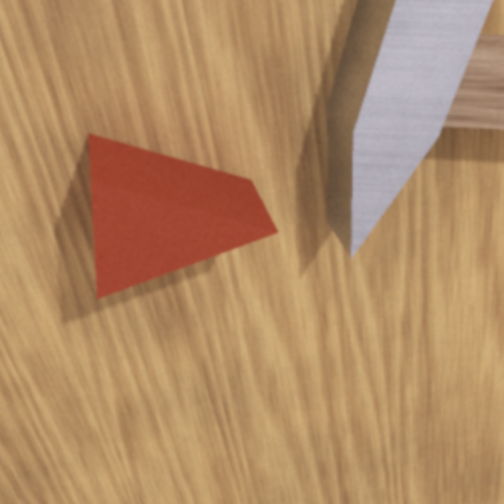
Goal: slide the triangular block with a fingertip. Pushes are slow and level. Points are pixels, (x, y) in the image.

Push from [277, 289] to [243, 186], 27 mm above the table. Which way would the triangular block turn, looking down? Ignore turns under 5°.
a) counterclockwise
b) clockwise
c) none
a
